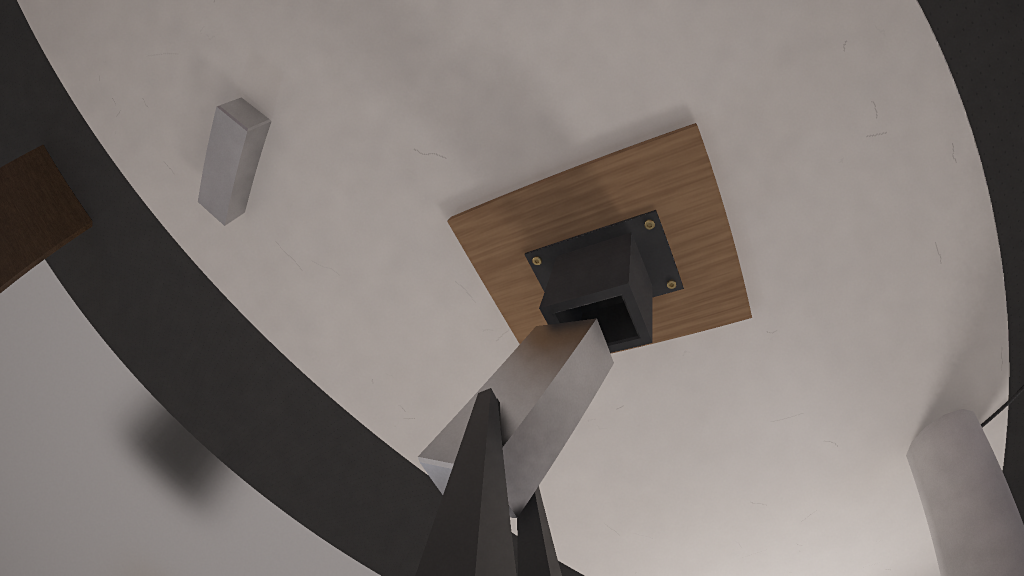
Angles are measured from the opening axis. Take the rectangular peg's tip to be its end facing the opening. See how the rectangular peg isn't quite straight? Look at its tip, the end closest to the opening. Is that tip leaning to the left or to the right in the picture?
Right
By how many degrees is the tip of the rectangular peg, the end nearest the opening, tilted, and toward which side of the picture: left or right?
16° to the right
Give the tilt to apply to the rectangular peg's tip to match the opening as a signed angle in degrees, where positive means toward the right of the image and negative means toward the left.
-16°
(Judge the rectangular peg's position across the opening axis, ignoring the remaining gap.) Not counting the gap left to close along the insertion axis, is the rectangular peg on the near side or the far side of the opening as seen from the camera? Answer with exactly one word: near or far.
far
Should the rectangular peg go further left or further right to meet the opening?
right
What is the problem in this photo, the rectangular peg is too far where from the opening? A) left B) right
A
